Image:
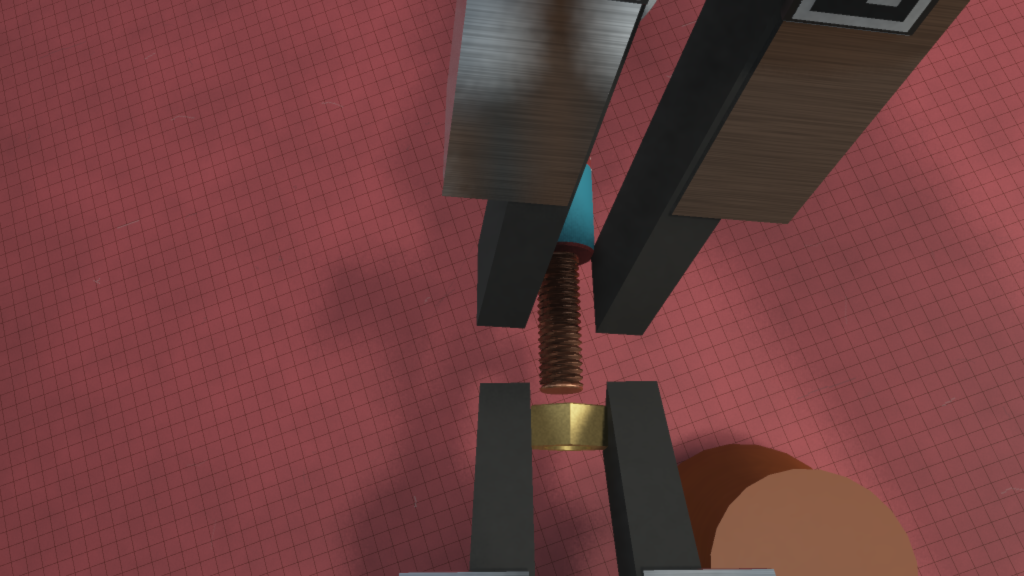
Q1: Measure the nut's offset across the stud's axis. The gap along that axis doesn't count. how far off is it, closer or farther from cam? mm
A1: closer, 2.0 mm

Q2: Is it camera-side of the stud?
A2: Yes.

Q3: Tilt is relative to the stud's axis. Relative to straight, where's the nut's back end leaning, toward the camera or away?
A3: It's leaning away from the camera.

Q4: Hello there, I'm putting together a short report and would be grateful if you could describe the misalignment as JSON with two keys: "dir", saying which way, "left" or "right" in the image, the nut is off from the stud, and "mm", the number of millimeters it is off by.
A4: {"dir": "right", "mm": 1.3}
